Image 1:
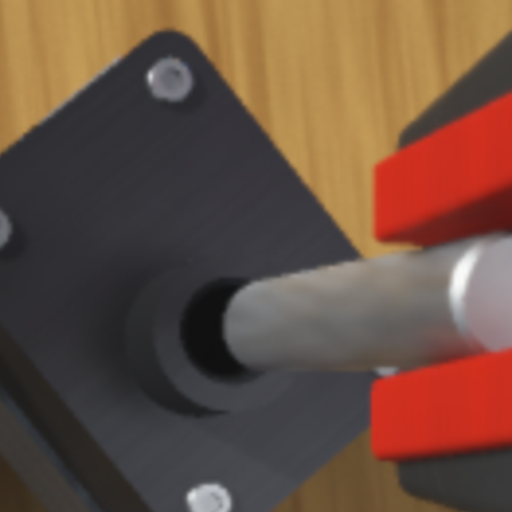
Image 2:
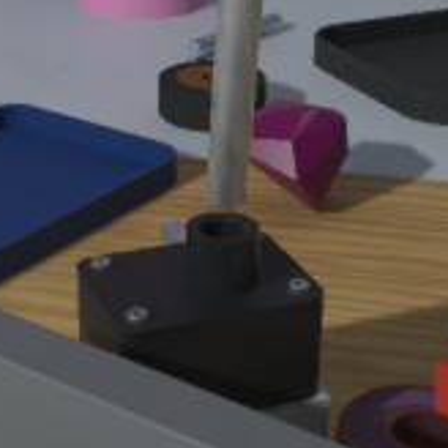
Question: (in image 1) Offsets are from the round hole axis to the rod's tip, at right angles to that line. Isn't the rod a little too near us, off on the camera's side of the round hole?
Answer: No

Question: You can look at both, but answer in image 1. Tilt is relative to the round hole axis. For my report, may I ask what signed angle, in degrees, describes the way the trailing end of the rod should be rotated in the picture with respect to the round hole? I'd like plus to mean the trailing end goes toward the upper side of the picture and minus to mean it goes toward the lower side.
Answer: +2°

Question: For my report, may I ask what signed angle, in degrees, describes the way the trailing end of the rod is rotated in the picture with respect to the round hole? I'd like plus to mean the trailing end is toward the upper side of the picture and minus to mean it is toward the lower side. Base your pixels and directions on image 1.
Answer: -2°

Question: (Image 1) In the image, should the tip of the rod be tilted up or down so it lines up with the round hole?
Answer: down

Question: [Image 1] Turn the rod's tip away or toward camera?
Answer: toward
